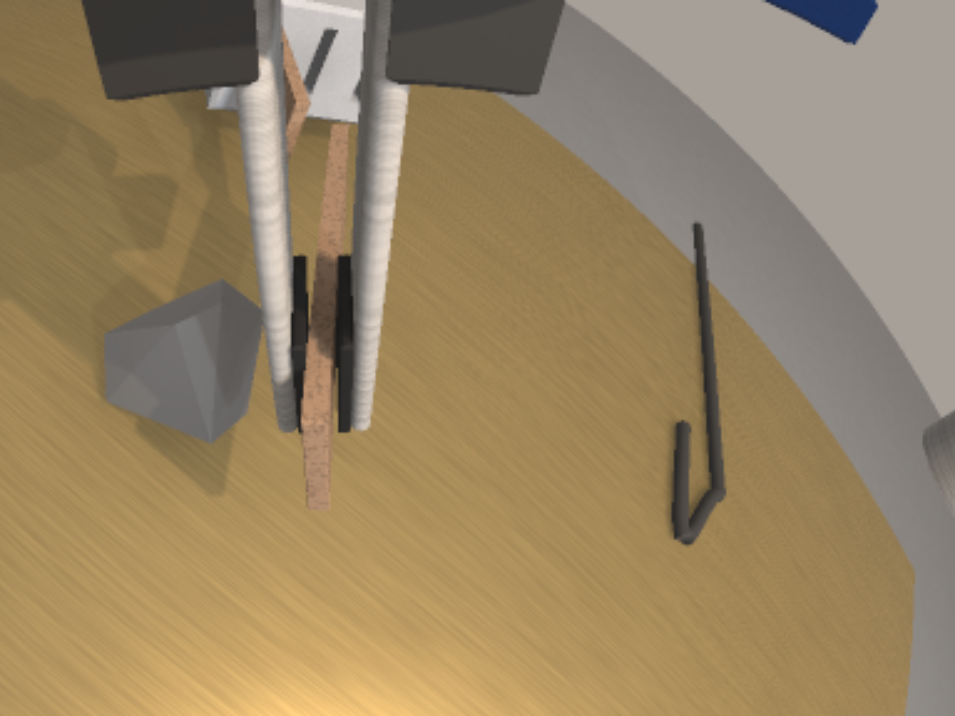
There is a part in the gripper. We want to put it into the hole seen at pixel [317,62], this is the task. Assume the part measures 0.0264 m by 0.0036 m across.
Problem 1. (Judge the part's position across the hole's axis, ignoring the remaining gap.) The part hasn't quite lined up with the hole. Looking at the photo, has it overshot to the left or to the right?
It has overshot to the left.

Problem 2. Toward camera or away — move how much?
9 mm away from the camera.

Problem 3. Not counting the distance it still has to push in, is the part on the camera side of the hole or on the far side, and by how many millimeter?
On the camera side, 9 mm.

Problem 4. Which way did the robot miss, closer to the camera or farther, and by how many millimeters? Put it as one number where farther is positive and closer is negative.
-9 mm

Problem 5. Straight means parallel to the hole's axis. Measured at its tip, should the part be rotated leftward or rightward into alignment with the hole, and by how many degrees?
Leftward, 11.3°

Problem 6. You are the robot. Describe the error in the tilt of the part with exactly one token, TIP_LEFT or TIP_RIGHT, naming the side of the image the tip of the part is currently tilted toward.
TIP_RIGHT

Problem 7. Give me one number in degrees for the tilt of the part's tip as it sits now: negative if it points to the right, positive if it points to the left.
-11.3°

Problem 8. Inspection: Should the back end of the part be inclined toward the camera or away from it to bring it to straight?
The back end should be inclined 12.3° away from the camera.

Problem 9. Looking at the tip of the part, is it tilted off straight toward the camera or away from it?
Away

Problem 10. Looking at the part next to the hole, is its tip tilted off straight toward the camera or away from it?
Its tip is tilted off away from the camera.

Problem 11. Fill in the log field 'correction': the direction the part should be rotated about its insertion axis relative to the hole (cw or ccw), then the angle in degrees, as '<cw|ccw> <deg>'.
cw 17.4

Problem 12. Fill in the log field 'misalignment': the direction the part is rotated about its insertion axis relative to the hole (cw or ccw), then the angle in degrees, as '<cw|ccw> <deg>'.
ccw 17.4

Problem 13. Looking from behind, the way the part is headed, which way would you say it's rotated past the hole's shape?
Counterclockwise.
